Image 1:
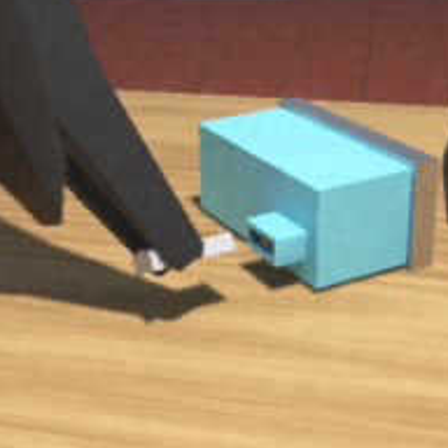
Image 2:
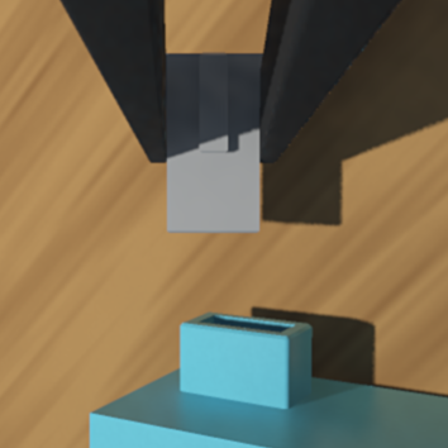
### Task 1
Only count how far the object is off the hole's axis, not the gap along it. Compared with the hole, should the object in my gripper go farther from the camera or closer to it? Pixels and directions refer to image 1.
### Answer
It should go farther from the camera.
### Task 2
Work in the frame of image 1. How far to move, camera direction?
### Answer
5.0 mm away from the camera.
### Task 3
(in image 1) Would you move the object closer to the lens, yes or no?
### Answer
No
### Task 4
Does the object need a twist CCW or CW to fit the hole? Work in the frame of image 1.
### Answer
It needs a 29° twist CW.
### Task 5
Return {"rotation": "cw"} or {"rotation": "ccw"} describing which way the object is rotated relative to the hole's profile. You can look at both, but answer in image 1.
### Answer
{"rotation": "ccw"}
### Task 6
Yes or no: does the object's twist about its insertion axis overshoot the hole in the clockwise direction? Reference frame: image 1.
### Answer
No
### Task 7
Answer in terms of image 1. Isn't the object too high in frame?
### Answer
Yes
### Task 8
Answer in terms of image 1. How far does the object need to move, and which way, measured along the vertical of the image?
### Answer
2.4 mm toward the bottom
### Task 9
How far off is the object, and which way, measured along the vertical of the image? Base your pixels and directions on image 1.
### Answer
2.4 mm toward the top
